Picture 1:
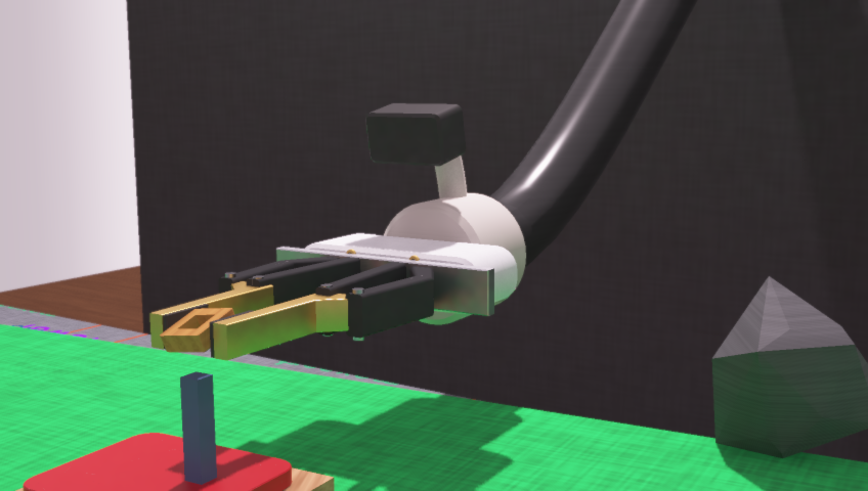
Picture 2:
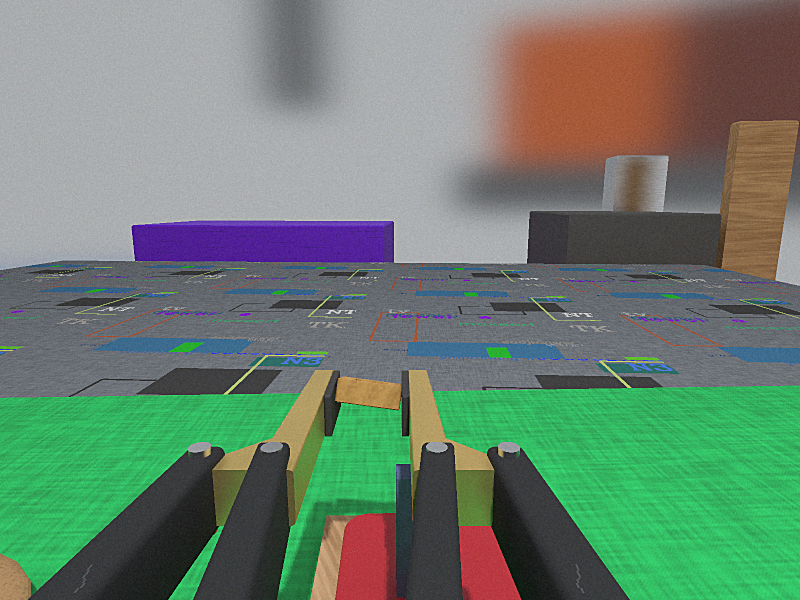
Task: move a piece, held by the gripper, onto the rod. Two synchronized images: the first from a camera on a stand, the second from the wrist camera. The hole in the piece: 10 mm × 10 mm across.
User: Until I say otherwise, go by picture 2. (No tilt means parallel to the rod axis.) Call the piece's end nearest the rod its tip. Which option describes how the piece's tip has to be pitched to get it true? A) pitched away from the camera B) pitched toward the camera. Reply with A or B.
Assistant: A
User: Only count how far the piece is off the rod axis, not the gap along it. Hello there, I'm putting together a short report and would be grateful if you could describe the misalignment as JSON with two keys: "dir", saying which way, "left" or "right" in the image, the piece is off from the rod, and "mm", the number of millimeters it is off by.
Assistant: {"dir": "left", "mm": 12.8}
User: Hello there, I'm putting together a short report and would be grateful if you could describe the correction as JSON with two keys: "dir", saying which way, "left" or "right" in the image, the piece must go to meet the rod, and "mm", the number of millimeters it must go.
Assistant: {"dir": "right", "mm": 12.8}
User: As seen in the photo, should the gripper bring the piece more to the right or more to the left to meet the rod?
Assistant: It should bring it more to the right.
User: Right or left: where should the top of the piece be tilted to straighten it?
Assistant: left
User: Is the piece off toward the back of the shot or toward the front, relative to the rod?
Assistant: Toward the back
